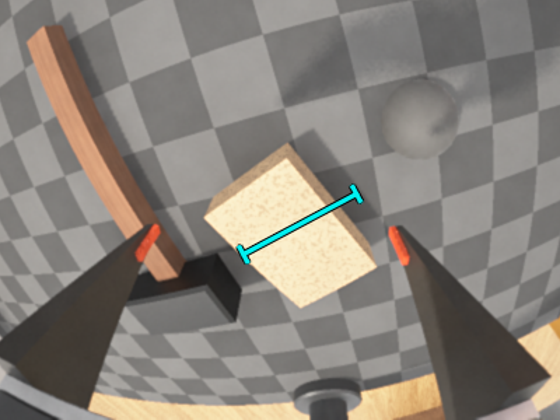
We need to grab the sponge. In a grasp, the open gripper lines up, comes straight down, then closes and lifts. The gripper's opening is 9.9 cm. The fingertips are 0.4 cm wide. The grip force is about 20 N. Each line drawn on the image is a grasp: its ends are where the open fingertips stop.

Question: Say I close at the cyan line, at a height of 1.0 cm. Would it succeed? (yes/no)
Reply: yes
